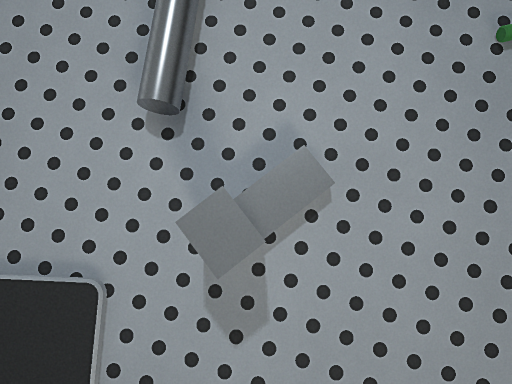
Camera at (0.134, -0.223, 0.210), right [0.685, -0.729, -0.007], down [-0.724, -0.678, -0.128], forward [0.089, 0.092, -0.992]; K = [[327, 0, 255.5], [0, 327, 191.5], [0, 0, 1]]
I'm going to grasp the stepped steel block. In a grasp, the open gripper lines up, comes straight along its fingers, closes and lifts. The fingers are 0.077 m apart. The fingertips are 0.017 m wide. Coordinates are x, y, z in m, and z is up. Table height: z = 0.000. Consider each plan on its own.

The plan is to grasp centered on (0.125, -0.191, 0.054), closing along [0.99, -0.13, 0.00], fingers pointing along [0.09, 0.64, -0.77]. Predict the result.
It's held firmly, and lifts cleanly.

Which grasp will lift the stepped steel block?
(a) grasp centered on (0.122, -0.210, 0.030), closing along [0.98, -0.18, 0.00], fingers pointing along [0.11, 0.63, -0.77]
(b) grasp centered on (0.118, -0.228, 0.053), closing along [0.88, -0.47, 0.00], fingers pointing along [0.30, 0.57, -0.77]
(a)

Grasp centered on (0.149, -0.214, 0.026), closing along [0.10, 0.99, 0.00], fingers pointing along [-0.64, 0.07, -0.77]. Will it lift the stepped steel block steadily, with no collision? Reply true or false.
false

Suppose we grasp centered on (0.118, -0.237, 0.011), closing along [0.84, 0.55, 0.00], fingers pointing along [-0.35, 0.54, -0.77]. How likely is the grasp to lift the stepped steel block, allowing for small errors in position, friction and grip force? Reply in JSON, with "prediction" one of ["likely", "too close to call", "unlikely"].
{"prediction": "unlikely"}
